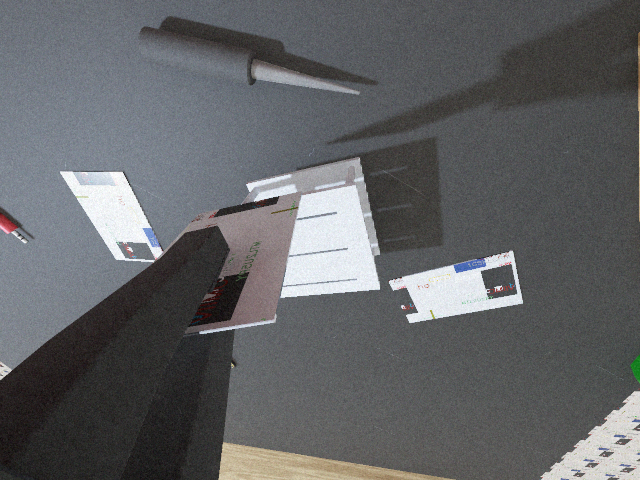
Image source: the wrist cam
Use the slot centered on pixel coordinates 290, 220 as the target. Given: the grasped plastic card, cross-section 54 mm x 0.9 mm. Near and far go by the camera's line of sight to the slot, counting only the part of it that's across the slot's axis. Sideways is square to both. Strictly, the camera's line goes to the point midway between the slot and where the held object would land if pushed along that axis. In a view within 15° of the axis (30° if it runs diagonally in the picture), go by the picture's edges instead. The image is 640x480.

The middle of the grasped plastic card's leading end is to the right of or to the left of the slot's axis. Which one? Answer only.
left
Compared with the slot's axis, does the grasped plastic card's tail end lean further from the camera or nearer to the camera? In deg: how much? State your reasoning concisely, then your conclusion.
If it were straight, the grasped plastic card would be seen about 37° from end-on
It's seen about 26° from end-on
Its tail end leans 37 - 26 = 11° nearer to the camera, so its tip points further from the camera
=> 11 degrees nearer
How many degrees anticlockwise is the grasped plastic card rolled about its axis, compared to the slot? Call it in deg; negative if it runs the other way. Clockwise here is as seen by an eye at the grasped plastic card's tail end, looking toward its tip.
-3
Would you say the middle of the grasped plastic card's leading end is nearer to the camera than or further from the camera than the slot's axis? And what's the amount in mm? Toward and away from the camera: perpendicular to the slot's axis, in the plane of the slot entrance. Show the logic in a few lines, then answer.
Tip at (249, 203), slot at (290, 220)
Gap along the axis ≈ 12.7 mm
Pushed straight in, it lands at (258, 191)
Its miss has a component of 9.5 px nearer to the camera
Scale that way ≈ 1.5 px/mm
Offset = 9.5 / 1.5 = 6.3 mm
=> 6.3 mm nearer
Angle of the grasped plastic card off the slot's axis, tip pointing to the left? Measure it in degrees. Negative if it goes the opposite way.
3
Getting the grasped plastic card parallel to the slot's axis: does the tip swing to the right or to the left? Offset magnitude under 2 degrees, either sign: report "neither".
right
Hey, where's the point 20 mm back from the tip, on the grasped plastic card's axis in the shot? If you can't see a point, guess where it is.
(239, 220)
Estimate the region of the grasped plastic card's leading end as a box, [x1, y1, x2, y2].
[201, 191, 299, 214]
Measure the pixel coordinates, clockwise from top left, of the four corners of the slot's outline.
(248, 226), (335, 212), (336, 214), (249, 228)
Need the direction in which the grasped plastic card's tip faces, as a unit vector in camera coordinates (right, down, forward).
[0.02, -0.50, 0.87]
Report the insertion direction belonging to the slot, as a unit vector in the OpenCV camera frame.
[0.16, -0.60, 0.78]
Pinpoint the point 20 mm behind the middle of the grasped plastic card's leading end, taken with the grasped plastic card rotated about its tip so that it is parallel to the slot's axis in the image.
(233, 225)
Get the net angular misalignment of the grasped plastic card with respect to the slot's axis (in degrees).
11
